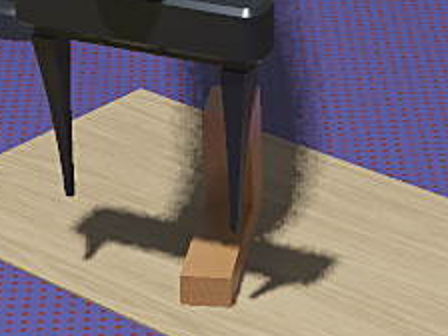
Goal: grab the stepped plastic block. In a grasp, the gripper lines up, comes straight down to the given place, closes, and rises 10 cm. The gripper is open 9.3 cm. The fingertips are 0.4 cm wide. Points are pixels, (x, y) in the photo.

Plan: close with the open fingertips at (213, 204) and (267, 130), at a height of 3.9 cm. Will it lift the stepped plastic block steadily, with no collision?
Yes
